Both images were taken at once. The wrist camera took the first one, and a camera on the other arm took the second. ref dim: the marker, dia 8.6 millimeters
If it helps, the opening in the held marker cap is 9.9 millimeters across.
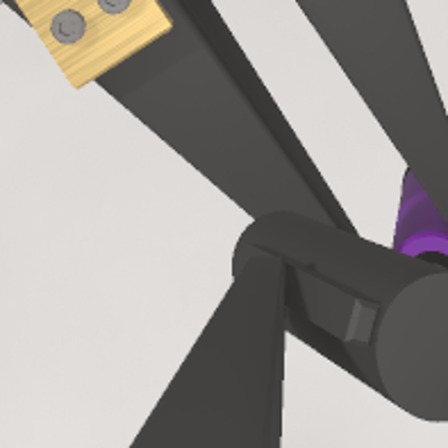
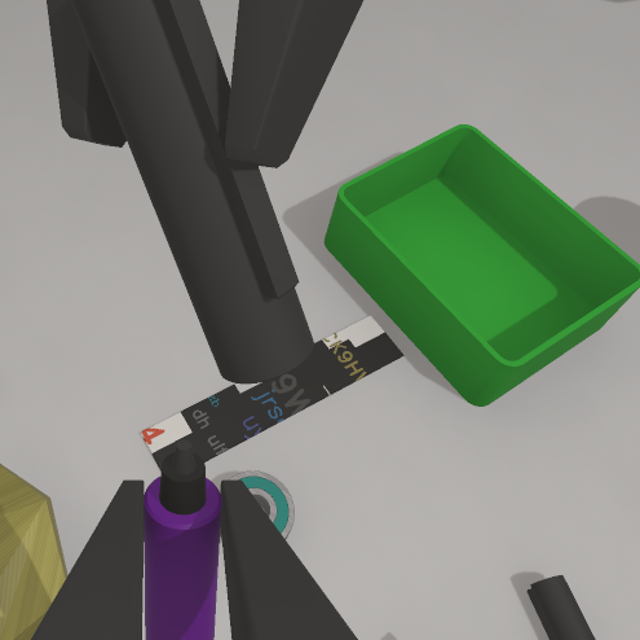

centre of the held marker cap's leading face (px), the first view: (280, 262)
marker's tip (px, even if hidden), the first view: (432, 296)
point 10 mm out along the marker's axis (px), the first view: (431, 313)
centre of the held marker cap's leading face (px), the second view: (266, 357)
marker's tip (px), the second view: (183, 445)
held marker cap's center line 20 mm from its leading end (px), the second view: (214, 219)
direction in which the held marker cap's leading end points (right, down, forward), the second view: [0.36, 0.89, 0.27]
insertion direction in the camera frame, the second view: [0.00, 0.89, 0.46]
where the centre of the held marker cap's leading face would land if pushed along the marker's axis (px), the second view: (252, 534)
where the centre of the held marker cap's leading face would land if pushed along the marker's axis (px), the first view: (306, 217)

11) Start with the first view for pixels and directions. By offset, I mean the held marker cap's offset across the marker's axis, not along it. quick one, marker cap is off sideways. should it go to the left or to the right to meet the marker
to the right

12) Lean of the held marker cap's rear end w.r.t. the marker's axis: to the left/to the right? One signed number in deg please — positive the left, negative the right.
-23

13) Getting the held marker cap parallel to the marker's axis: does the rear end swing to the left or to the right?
left

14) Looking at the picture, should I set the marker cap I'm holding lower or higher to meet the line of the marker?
lower

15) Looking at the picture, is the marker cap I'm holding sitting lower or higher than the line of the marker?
higher

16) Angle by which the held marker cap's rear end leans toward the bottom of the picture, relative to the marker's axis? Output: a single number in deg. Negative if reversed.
-3

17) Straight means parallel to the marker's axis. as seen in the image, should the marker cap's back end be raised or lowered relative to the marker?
it should be lowered.

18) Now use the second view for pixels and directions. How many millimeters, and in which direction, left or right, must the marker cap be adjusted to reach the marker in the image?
11.7 mm, left

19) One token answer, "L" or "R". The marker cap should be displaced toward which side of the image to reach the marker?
L

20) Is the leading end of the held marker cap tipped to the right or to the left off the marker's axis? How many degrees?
22° right
